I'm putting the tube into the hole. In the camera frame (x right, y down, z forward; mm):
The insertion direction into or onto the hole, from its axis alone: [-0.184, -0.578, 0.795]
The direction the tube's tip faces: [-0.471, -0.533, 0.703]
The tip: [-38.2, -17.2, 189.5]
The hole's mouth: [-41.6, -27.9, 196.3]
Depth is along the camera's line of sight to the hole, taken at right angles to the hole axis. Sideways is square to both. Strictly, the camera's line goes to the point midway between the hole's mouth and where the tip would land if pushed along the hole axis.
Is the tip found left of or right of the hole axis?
Right
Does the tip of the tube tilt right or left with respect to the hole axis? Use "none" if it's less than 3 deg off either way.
Left
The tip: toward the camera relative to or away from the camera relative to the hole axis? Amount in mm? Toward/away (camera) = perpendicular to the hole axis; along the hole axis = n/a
4.5 mm away
